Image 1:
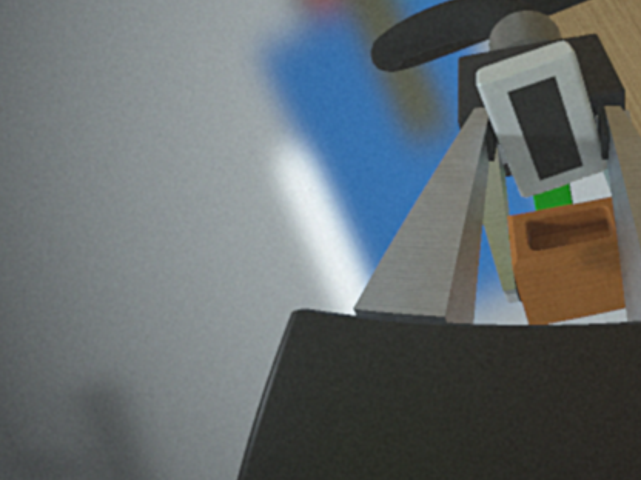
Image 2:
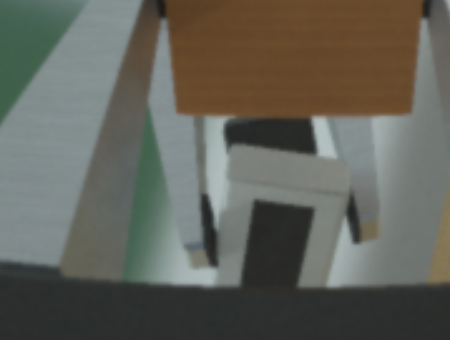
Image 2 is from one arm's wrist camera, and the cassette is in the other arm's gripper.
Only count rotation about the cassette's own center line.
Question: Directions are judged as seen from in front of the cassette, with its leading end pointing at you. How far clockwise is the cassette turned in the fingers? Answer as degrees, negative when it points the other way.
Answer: +9
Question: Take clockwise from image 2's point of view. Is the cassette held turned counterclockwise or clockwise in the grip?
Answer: clockwise
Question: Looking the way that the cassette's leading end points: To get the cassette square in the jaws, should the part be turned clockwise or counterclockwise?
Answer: clockwise
